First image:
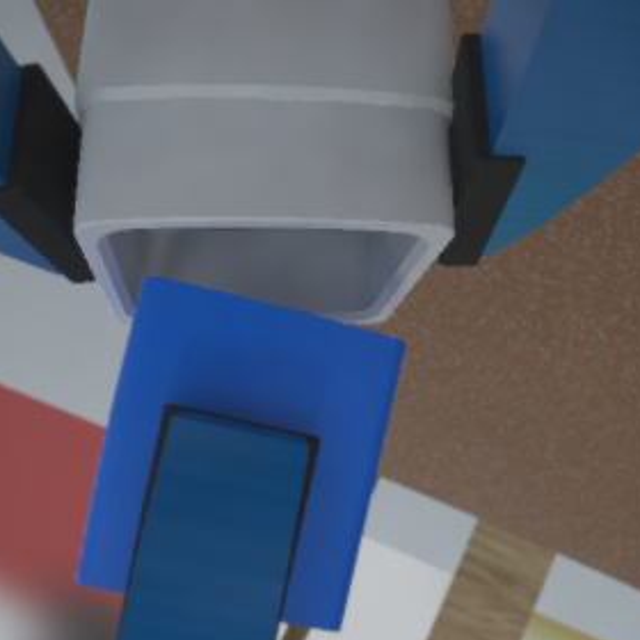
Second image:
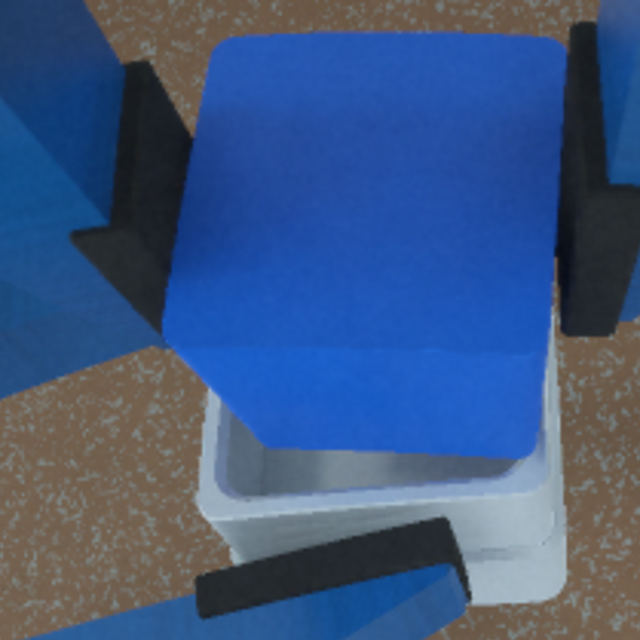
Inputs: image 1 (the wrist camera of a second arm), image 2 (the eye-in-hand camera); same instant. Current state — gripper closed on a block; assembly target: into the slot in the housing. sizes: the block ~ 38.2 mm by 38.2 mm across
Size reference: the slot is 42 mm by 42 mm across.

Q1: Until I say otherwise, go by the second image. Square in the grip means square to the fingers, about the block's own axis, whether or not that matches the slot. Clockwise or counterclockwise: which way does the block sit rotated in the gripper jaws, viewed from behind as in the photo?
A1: Clockwise
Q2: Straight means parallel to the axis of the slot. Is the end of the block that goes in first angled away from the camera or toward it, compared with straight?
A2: away
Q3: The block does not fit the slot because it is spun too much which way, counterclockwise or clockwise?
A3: clockwise
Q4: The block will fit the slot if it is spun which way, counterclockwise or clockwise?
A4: counterclockwise
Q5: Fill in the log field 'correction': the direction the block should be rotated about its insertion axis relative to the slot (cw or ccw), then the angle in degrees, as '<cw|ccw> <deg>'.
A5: ccw 6
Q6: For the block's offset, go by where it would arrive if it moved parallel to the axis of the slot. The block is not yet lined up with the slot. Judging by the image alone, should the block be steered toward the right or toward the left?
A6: Toward the left
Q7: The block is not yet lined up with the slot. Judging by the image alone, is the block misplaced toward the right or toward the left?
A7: Toward the right
